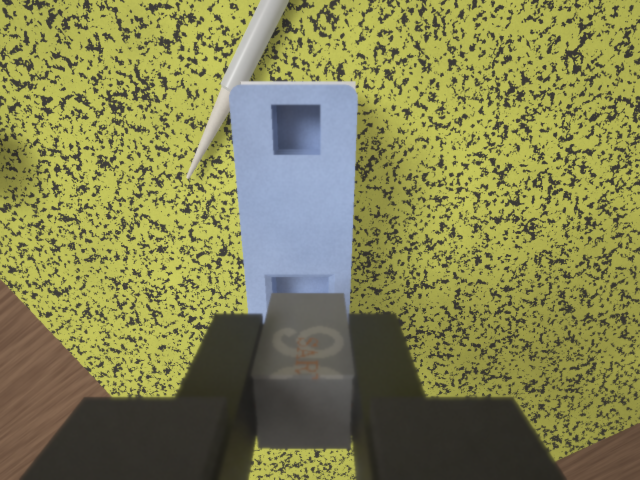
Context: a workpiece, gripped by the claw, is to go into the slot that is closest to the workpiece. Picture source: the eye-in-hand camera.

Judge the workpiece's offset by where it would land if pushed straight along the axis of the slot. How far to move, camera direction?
10 mm away from the camera.
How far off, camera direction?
10 mm too close to the camera.
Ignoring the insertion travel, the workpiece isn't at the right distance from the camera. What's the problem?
It's too close to the camera.
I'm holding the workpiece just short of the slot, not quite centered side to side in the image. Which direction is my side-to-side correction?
Leftward.
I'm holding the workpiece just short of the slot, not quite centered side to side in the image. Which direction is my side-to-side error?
Rightward.
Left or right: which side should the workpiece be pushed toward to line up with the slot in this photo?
left
